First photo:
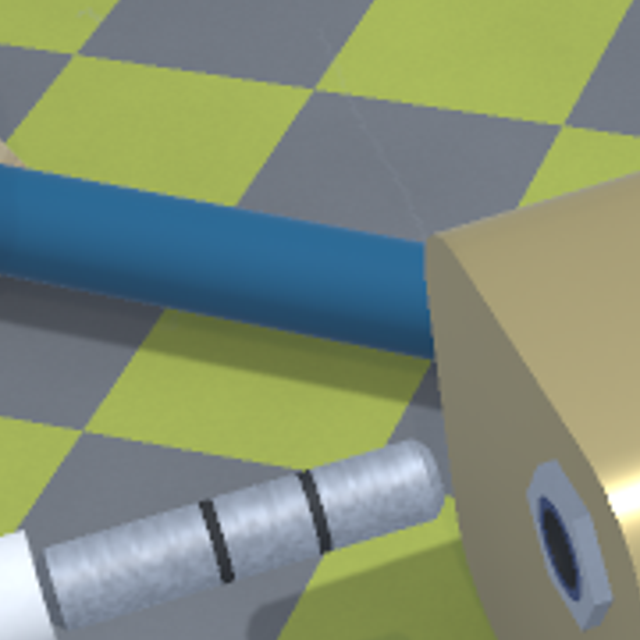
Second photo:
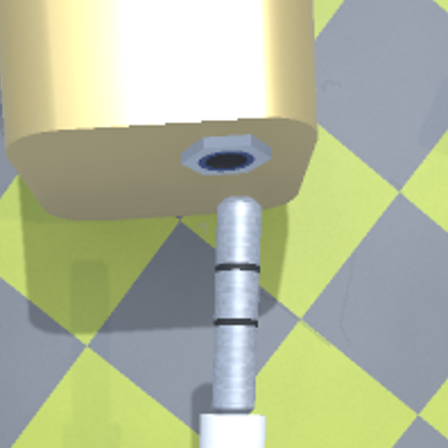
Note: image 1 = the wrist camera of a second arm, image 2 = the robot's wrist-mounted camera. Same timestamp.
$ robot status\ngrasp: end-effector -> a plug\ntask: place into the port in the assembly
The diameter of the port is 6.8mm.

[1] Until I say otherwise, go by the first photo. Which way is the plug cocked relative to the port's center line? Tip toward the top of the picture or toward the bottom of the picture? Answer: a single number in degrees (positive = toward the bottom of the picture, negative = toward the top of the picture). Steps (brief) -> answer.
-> Tip at [435, 475]
30 mm back along its center line: [42, 594]
If it were straight, that would be at [47, 604]
The difference has a component of 12.4 px toward the top of the picture
At about 13.76 px/mm, that's 12.4 / 13.76 = 0.9 mm
Its back end leans asin(0.9 / 30) = 2° that way, so its tip points toward the bottom of the picture
Answer: 2
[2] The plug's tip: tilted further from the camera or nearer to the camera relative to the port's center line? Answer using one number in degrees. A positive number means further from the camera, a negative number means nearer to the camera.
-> -5
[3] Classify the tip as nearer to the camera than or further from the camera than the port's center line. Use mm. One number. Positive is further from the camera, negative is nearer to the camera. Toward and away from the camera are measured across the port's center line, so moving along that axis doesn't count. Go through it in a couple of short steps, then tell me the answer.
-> The first photo: tip at [435, 475], port at [560, 548]
The second photo: tip at [239, 200], port at [226, 161]
Let g be the gap along the axis, d the offset away from the first photo's camera, and s the offset downward in the first photo
s ≈ -8.5 mm
In the first photo it looks 7.1 mm out along the axis: 0.97 g + 0.23 d = 7.1
In the second photo it looks 1.6 mm across the axis (right is positive): -0.74 d + 0.68 s = 1.6
Solving: g = 9.7 mm, d = -10.0 mm
Answer: -10.0
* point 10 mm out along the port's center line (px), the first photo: [442, 589]
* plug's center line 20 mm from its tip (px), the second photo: [235, 345]
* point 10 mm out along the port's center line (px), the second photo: [229, 227]
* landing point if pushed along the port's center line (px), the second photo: [236, 128]
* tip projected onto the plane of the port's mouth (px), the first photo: [553, 436]
